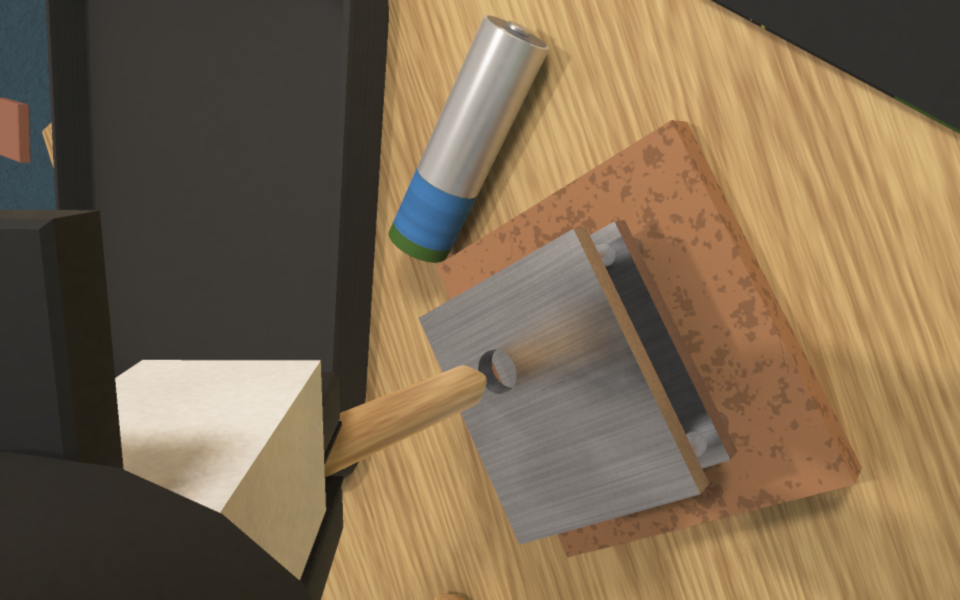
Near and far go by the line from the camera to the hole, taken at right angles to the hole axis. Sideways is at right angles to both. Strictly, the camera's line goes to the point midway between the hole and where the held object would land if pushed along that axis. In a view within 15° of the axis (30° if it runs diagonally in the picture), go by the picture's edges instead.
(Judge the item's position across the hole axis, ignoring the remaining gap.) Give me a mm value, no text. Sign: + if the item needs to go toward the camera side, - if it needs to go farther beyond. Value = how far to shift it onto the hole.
3.3
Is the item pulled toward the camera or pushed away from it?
pushed
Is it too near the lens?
No
